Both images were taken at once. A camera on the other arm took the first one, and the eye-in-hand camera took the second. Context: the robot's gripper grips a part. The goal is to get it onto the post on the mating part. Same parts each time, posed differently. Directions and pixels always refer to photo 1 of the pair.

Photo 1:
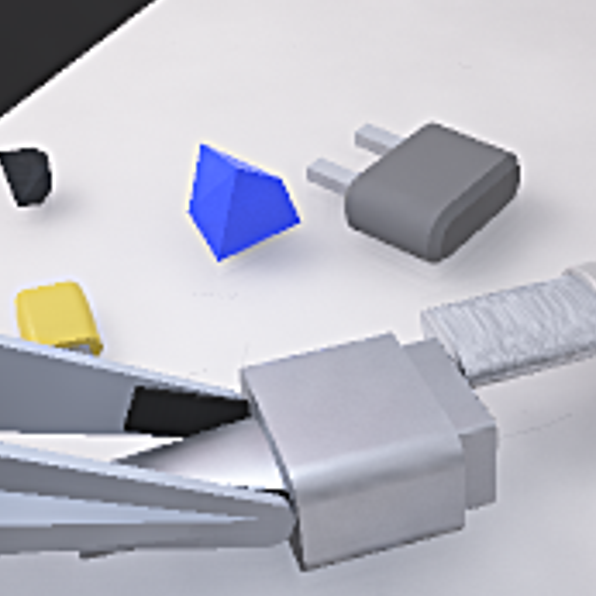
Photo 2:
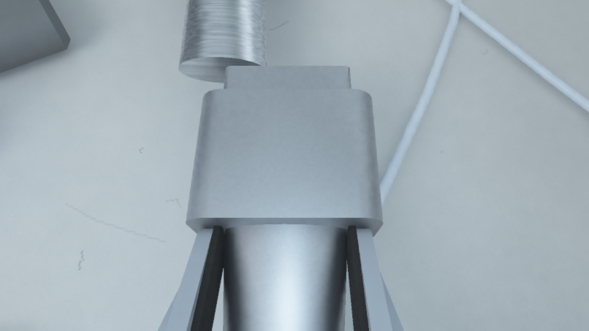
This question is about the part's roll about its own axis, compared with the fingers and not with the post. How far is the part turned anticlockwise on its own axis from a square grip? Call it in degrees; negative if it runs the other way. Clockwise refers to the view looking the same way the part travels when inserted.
0
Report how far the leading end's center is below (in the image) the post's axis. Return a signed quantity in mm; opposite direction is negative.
15
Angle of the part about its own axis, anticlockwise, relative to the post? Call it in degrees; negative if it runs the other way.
8
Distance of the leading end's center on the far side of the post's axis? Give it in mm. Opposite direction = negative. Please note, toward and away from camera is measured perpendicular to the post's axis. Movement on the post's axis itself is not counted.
-12
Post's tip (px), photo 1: (442, 350)

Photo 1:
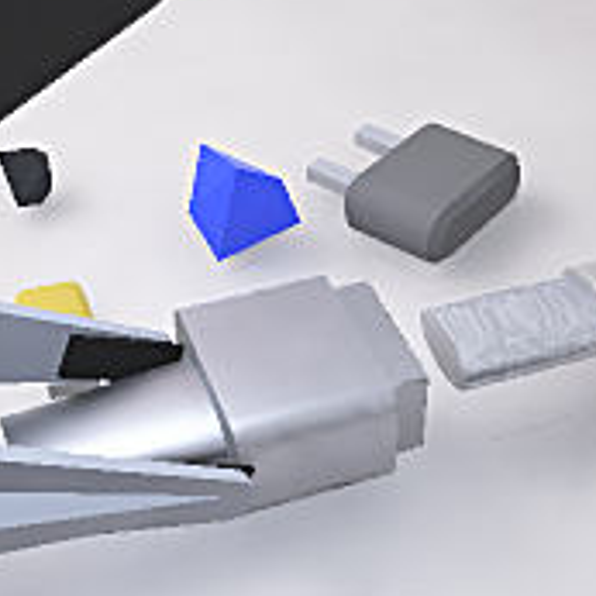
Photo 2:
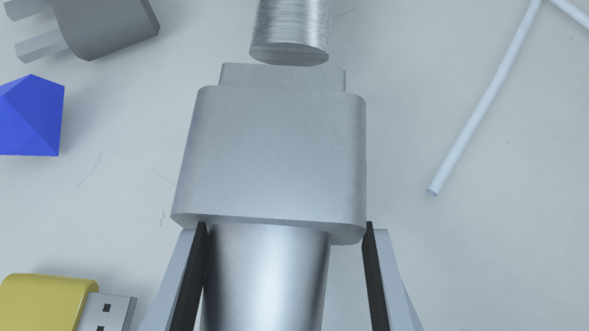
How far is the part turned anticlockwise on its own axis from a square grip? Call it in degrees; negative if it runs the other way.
0
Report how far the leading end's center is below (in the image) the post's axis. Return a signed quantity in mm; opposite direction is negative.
0
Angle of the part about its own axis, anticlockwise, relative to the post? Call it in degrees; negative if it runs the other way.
0
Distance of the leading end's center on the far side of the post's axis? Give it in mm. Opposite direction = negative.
0
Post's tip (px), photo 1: (442, 350)

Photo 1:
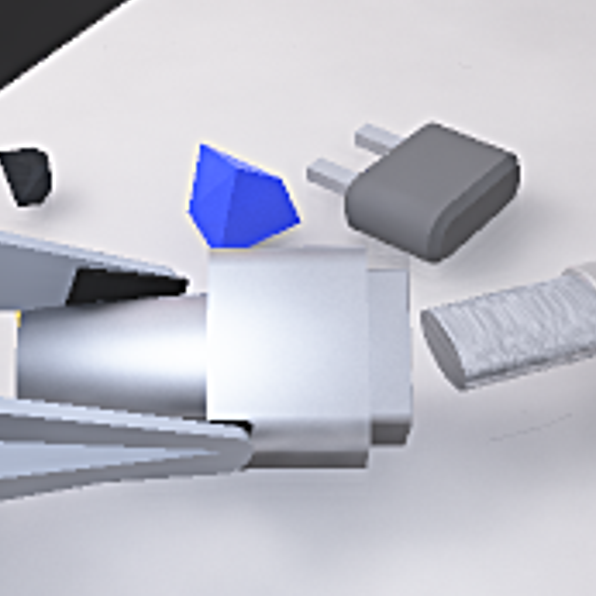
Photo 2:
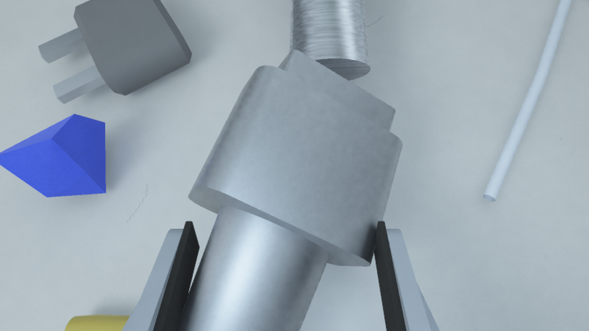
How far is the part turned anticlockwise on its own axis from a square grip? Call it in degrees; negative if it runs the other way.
-25
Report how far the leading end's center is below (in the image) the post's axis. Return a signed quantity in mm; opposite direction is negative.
0
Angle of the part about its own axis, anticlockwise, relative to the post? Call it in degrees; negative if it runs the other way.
-29
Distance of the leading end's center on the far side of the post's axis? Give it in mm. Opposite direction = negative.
0
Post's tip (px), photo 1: (442, 350)

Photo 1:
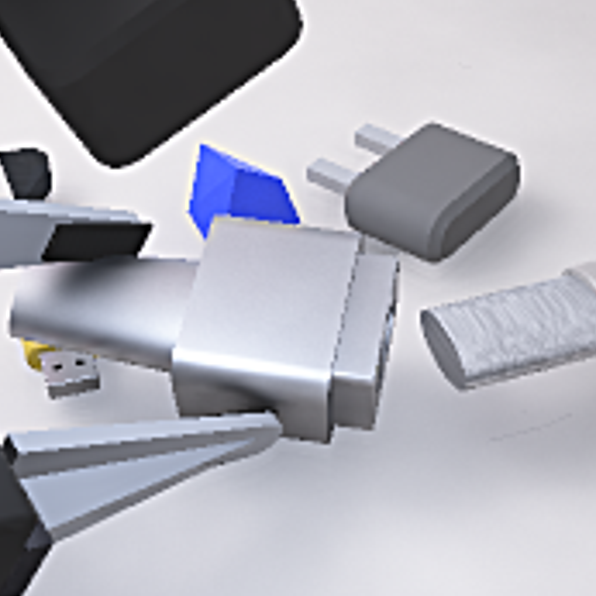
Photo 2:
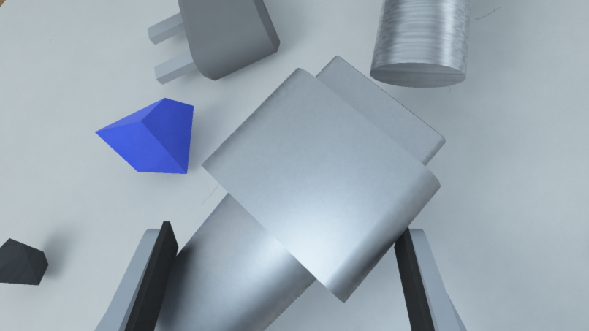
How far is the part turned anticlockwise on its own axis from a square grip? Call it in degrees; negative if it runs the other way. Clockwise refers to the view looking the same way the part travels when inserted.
5
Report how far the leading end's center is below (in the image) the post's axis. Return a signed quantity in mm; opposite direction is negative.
-4
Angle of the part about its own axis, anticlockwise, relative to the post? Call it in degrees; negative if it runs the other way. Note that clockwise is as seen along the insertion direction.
-15
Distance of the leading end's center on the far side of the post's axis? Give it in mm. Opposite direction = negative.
6
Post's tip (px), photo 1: (442, 350)

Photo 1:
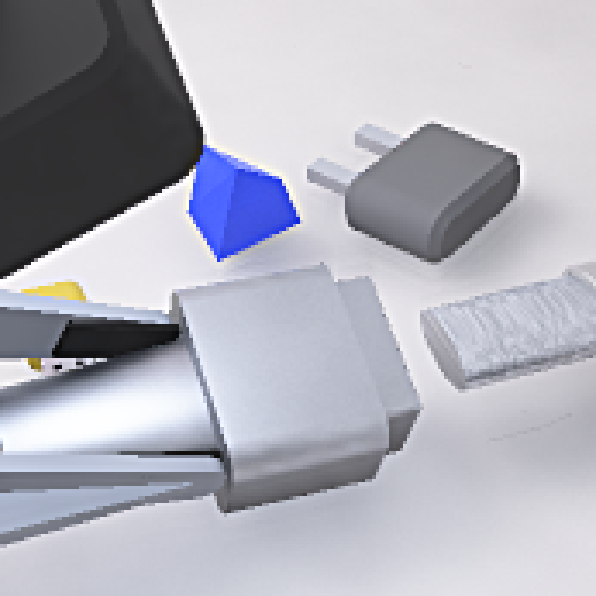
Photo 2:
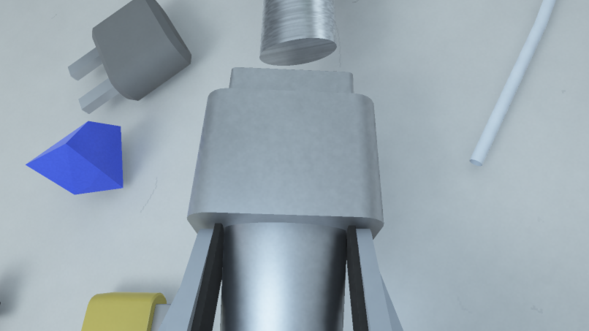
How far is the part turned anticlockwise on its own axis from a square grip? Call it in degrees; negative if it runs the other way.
-3
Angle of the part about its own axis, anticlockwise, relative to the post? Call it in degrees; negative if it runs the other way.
-19
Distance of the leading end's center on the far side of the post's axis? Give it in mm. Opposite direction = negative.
3
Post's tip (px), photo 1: (442, 350)

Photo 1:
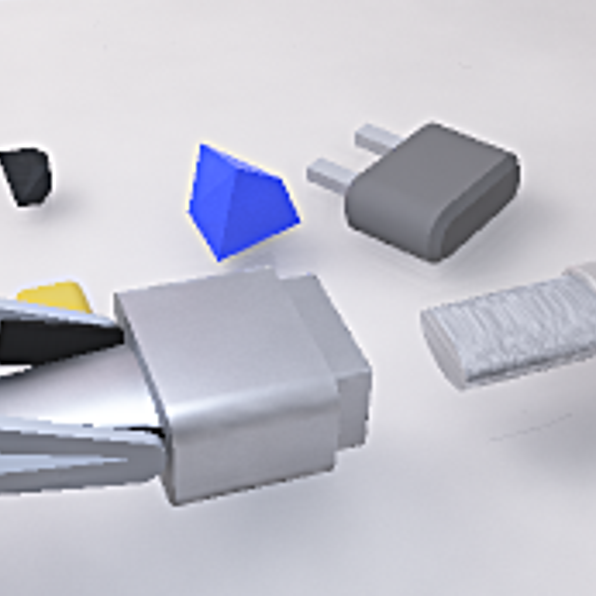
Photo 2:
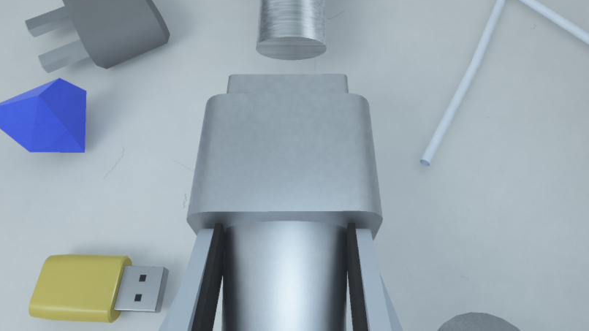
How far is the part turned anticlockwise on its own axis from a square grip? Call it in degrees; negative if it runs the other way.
0
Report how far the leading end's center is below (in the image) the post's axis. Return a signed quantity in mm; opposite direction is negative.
-4
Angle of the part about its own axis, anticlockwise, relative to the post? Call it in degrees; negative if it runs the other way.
0
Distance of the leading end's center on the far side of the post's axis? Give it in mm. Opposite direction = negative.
-4
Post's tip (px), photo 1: (442, 350)
